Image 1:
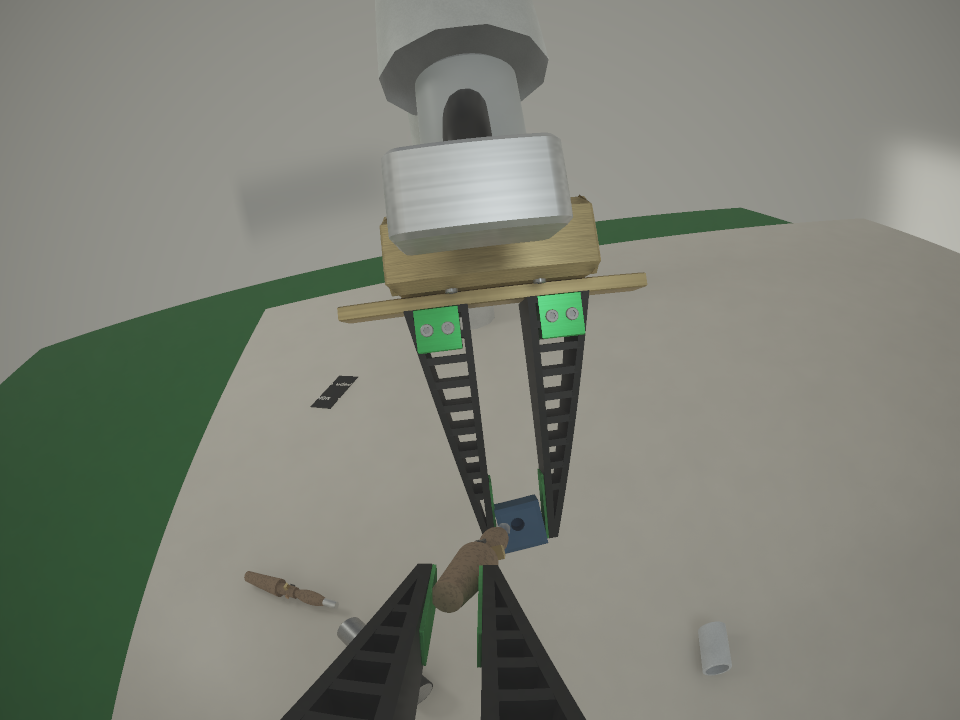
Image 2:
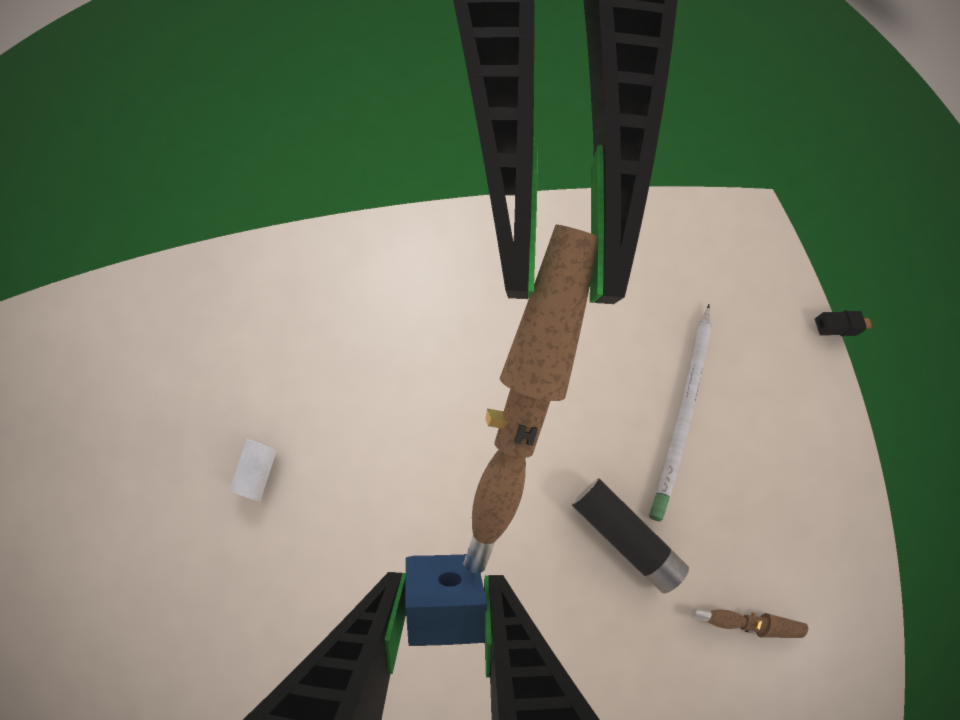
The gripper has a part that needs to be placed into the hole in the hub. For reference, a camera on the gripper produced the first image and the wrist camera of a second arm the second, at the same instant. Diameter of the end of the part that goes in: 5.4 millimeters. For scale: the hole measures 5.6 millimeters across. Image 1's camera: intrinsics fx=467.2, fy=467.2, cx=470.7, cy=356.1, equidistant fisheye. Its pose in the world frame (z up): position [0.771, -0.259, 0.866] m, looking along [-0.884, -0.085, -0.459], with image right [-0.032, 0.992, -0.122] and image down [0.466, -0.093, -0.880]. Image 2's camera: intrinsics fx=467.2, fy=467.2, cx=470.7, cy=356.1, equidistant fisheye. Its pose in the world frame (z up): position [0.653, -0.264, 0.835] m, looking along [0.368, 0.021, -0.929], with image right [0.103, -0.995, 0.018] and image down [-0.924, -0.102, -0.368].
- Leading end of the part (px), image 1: (504, 529)
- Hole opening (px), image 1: (517, 524)
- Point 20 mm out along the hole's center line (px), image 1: (521, 536)
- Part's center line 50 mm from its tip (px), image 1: (474, 565)
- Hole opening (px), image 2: (449, 578)
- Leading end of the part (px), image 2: (474, 566)
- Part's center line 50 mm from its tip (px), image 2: (537, 370)
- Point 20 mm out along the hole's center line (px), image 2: (450, 510)
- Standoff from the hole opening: 4 mm
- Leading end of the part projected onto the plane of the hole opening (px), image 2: (473, 579)
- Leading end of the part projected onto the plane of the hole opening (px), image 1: (503, 526)

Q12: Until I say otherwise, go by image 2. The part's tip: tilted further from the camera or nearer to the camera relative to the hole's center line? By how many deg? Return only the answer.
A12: Further, 2°

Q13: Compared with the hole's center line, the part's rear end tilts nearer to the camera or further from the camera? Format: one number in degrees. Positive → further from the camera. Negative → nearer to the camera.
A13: -2

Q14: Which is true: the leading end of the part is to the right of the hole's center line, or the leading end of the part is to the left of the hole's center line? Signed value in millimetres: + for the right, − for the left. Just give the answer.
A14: 6

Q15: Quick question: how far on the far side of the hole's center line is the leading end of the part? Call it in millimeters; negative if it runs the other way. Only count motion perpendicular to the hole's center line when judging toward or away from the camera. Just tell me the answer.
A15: 0

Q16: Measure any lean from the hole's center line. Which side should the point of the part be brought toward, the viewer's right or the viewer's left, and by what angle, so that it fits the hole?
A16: The viewer's right, 13°

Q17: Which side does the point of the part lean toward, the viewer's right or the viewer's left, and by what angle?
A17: The viewer's left, 13°

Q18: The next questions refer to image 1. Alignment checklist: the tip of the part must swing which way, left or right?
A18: left

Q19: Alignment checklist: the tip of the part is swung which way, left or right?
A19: right
